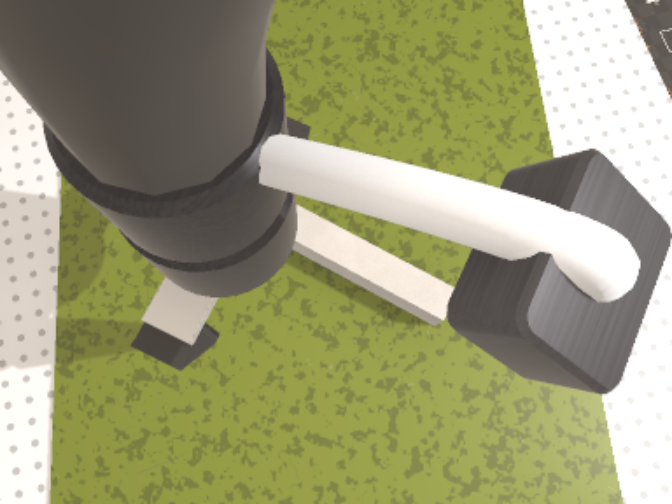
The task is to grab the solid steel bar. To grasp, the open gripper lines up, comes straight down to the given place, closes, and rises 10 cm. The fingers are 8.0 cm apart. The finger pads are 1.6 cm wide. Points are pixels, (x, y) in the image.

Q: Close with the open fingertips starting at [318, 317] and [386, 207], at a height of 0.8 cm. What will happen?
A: It's held firmly, and lifts cleanly.
